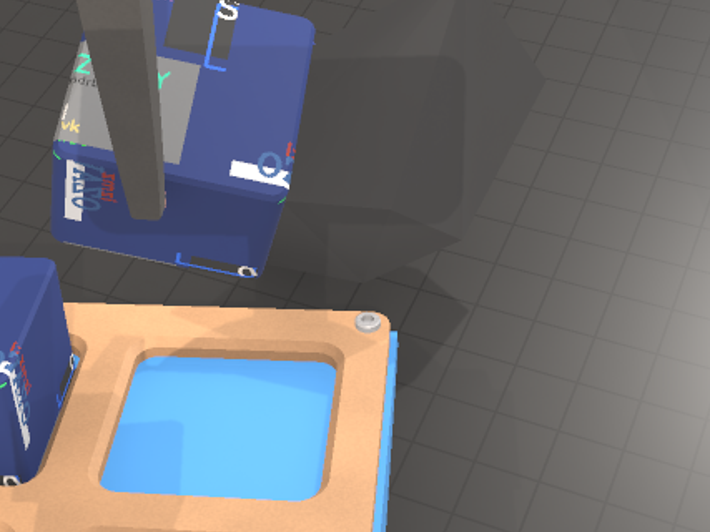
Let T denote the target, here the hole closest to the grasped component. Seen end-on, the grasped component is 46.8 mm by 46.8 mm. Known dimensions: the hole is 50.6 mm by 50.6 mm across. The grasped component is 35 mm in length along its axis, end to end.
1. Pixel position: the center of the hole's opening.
(221, 412)

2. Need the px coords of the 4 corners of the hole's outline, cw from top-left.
(137, 340), (338, 347), (318, 495), (91, 484)

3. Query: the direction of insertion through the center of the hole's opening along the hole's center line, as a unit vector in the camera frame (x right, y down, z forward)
[0.08, 0.81, 0.59]

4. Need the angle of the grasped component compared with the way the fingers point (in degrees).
28 deg

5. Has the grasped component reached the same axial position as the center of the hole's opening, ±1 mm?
no

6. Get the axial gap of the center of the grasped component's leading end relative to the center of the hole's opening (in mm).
53.9 mm

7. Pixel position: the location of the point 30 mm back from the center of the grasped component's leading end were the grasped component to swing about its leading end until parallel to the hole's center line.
(158, 53)

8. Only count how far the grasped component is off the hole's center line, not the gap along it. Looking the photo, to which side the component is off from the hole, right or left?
Left

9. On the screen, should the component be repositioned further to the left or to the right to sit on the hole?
It should be repositioned further to the right.

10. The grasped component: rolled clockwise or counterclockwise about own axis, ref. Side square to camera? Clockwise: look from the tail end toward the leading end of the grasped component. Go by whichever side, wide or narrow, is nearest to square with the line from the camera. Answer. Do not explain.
clockwise

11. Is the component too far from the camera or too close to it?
Too far from the camera, by 20.5 mm.

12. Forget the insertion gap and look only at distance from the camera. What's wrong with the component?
Too far from the camera.

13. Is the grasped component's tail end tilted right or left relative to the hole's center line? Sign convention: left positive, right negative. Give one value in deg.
-9

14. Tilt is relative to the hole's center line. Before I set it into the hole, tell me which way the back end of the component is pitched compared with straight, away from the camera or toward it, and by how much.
Toward the camera by 27°

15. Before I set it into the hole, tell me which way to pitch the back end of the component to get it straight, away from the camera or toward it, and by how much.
Away from the camera by 27°

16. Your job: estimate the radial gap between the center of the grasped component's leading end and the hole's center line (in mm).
21.0 mm

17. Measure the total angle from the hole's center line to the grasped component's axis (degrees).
28 deg
